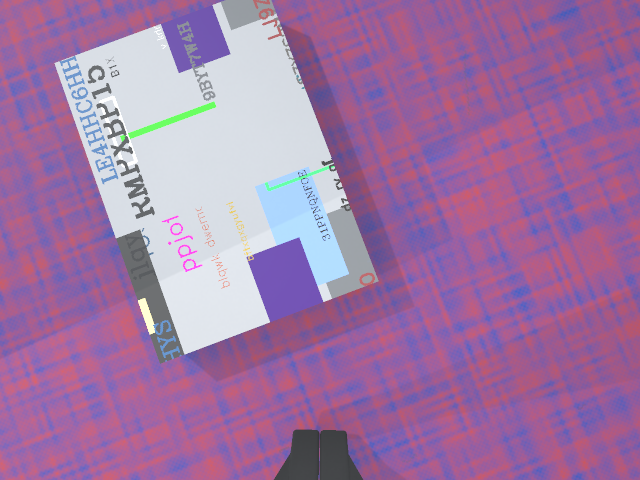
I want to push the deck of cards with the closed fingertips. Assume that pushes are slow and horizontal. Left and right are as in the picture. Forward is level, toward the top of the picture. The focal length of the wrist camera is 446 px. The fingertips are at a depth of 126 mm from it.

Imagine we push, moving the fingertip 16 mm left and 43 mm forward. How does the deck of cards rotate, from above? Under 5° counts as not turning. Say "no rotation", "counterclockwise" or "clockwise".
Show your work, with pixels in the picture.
The push goes from [319, 441] to [263, 288].
In the picture, it goes mostly up.
The center of mass is at [221, 176]. Projected to the push's height, it's at [224, 179].
The push's line passes through the center of mass.
Pushing up, through the center of mass, slides it with almost no turn.
Answer: no rotation
